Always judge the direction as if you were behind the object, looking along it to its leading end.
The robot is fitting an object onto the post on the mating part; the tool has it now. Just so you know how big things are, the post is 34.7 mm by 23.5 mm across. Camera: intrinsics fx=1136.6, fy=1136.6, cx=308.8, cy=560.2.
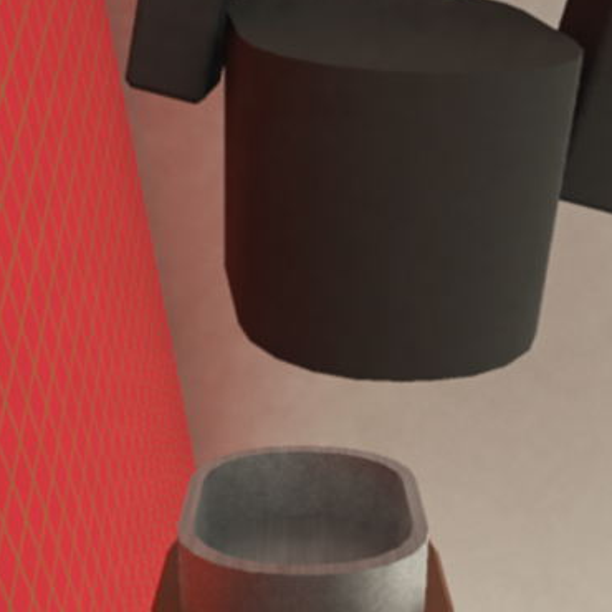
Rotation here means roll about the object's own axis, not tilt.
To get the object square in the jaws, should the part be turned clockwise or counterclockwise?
clockwise

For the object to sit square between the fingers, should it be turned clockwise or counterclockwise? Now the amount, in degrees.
10.8° clockwise
